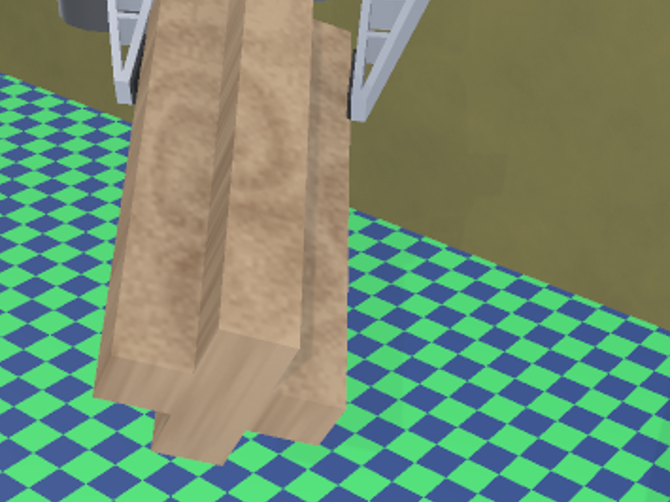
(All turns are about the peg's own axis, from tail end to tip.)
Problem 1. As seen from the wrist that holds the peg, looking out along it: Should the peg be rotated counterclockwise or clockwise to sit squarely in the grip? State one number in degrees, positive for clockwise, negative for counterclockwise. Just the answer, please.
22
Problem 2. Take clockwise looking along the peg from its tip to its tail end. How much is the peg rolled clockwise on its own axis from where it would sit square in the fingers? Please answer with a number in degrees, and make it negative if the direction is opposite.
22
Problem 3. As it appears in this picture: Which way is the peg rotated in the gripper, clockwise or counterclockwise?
clockwise
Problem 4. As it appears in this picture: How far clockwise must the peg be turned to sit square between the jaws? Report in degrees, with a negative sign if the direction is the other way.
-22
